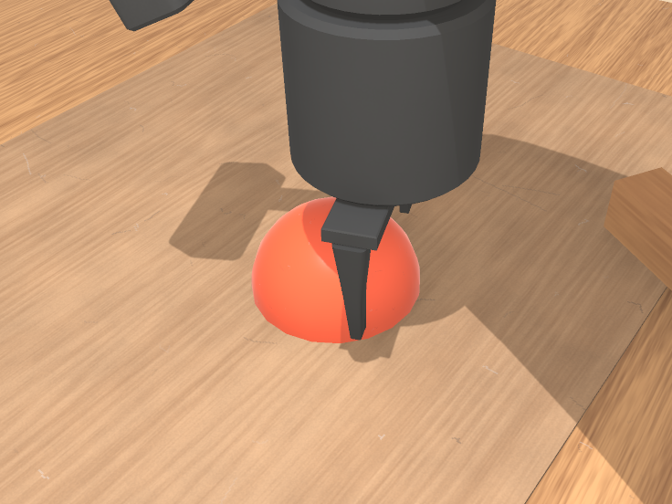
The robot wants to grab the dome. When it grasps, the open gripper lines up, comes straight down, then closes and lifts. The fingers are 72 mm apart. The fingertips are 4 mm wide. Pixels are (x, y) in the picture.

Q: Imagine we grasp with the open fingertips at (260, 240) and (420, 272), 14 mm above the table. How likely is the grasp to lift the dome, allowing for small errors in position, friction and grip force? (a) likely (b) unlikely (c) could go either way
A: c
